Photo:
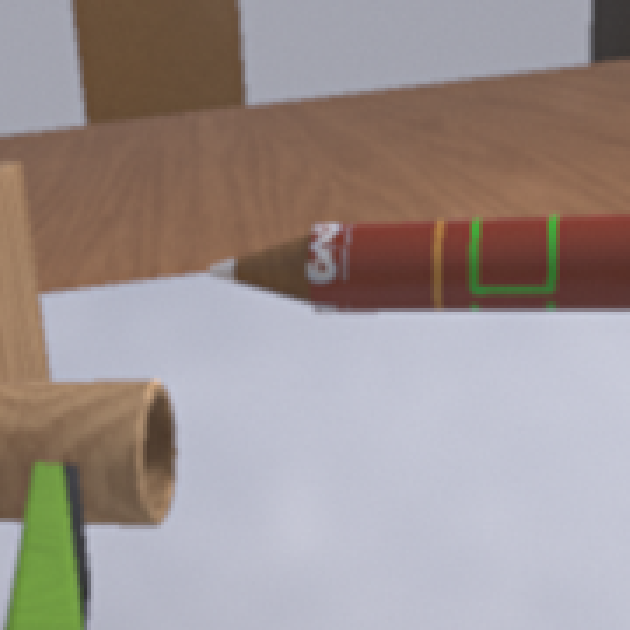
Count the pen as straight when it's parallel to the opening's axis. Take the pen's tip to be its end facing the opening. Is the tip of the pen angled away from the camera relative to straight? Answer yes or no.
yes
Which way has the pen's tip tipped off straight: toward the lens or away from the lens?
Away from the lens, by 4.2°.
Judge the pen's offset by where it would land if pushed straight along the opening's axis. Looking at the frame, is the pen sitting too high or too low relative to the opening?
Too high
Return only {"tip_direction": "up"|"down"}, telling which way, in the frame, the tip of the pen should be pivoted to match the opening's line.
{"tip_direction": "down"}
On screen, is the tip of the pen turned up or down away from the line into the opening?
up
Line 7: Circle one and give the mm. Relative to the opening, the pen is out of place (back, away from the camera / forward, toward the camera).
Back, away from the camera, 9 mm
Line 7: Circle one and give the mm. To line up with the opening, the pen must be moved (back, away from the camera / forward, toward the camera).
Forward, toward the camera, 9 mm
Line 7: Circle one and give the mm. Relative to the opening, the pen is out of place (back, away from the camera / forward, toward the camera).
Back, away from the camera, 9 mm
